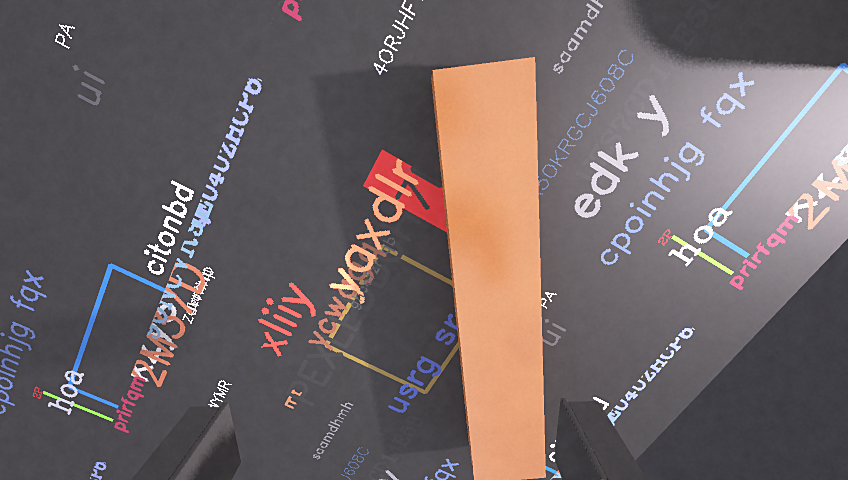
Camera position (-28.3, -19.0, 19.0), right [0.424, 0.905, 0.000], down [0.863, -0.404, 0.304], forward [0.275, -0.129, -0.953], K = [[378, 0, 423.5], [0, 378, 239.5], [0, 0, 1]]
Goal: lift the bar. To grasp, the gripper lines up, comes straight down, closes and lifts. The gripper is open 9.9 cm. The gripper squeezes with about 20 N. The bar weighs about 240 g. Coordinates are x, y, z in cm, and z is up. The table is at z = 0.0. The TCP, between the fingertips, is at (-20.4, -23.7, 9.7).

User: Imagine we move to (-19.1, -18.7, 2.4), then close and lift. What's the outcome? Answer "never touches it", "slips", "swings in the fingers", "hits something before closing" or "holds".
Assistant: holds

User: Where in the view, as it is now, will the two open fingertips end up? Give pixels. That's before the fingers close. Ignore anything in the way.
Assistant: (406, 297) and (612, 294)
